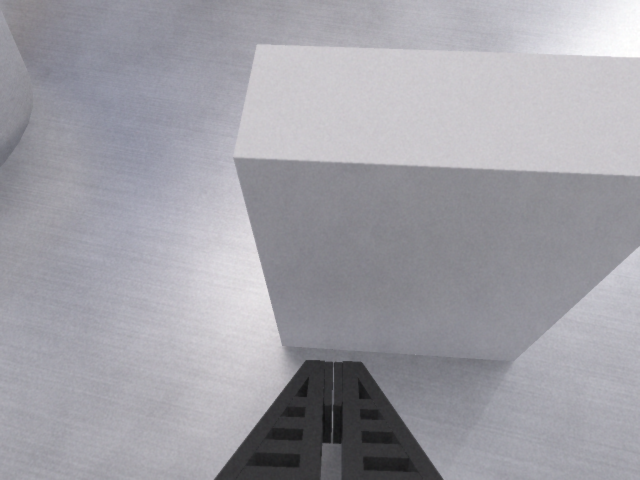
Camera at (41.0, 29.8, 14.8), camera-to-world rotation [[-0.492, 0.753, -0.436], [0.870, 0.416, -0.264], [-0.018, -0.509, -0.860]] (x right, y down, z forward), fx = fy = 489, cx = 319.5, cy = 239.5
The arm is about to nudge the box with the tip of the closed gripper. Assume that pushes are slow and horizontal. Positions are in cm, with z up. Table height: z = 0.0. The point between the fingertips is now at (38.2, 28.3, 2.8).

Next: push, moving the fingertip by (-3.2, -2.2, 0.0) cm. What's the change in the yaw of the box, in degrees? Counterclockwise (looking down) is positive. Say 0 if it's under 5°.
-34
